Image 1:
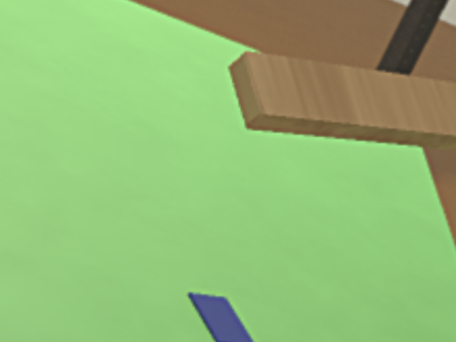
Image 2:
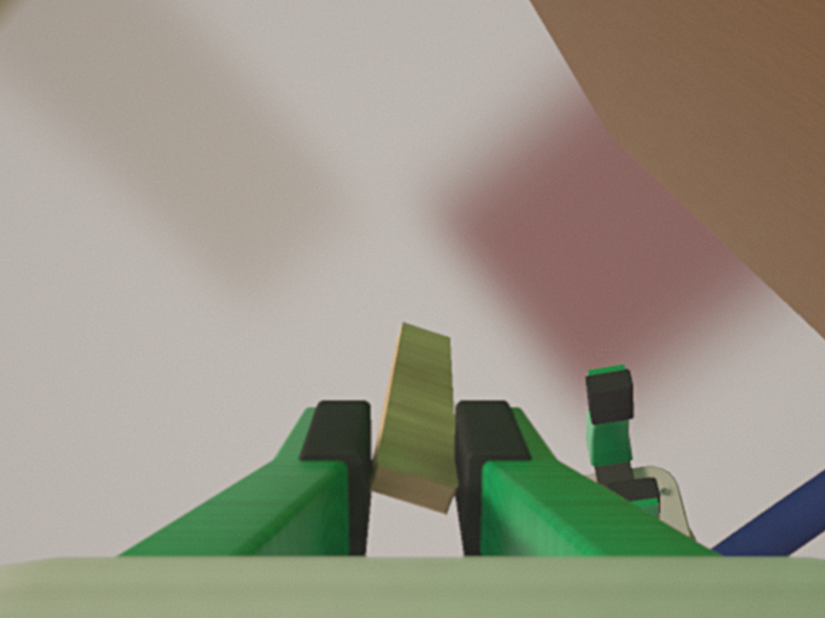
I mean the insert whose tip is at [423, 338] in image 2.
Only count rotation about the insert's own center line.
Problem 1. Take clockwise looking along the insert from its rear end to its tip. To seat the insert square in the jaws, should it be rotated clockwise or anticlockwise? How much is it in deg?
Anticlockwise, 18°
